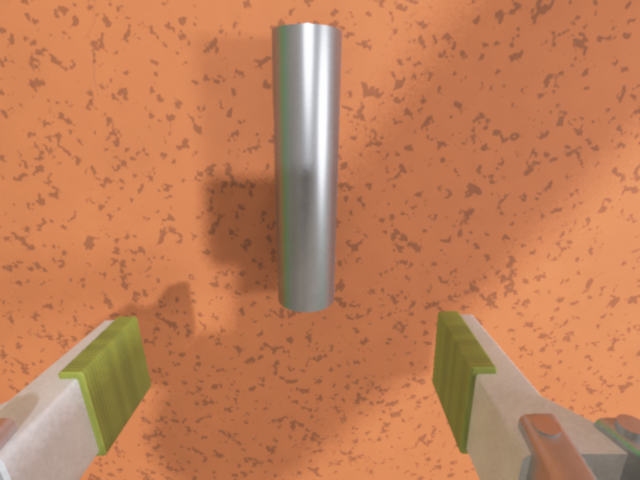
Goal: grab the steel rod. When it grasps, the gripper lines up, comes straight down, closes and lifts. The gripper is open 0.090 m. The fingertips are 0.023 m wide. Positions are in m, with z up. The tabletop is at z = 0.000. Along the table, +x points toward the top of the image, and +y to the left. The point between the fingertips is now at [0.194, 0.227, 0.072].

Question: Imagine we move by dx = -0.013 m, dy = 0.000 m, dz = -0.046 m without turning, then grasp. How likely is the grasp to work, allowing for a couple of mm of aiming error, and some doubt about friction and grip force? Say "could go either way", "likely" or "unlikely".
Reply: unlikely
